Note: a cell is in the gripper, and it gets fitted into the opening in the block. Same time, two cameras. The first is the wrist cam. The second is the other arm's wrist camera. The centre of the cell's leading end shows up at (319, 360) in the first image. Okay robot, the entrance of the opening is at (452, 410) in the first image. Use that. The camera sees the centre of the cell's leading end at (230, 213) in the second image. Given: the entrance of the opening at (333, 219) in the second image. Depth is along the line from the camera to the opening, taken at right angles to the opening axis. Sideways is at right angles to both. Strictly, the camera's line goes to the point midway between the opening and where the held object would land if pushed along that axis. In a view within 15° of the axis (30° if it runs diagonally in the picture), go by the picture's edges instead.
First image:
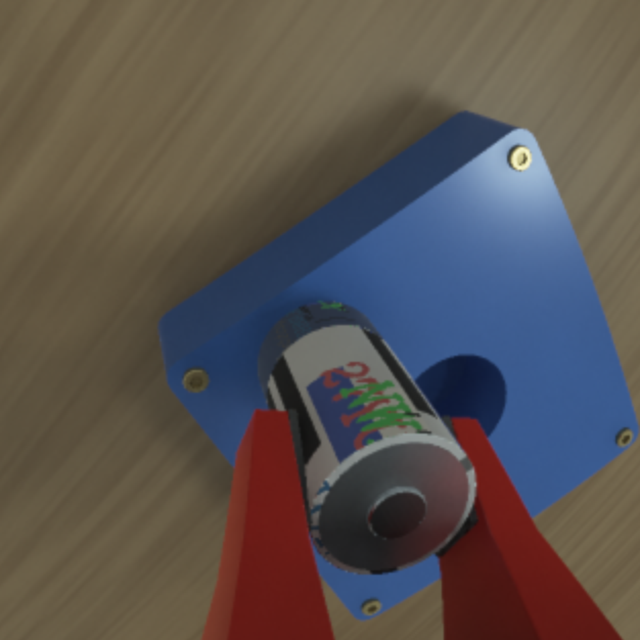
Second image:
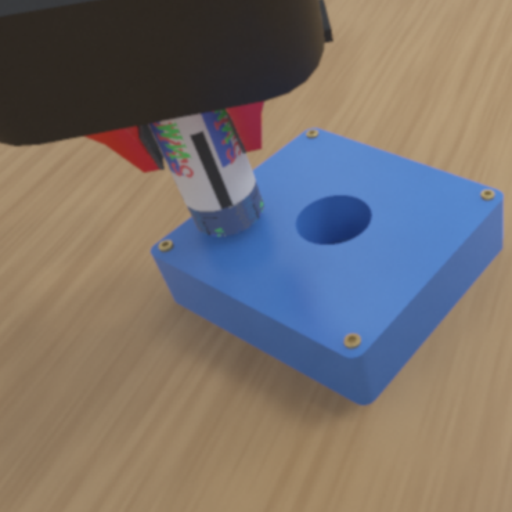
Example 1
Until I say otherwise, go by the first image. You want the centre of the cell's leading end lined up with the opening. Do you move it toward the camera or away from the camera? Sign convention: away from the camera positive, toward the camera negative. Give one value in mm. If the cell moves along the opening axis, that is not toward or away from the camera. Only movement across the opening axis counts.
34.8
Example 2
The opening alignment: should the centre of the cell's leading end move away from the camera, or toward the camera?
away
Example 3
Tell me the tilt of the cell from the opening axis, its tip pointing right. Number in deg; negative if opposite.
1
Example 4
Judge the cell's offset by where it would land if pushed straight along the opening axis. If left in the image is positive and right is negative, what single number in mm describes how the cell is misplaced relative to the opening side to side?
+17.0 mm
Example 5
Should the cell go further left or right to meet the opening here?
right
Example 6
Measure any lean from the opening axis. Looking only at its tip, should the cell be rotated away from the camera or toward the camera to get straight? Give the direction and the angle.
Toward the camera, 2°
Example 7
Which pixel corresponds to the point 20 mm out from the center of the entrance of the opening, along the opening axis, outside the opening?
(490, 458)
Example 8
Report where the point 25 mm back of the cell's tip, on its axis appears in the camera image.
(352, 423)
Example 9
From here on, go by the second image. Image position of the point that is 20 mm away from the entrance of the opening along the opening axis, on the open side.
(323, 175)
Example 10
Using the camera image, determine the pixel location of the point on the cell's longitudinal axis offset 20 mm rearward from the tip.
(212, 170)
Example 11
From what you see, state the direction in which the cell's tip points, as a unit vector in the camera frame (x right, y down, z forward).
[0.11, 0.70, 0.71]
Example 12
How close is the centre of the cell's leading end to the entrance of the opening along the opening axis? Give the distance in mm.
3.3 mm
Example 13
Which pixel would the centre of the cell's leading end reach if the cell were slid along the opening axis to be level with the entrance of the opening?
(232, 220)
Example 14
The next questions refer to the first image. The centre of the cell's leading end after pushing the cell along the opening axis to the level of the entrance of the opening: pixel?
(315, 353)
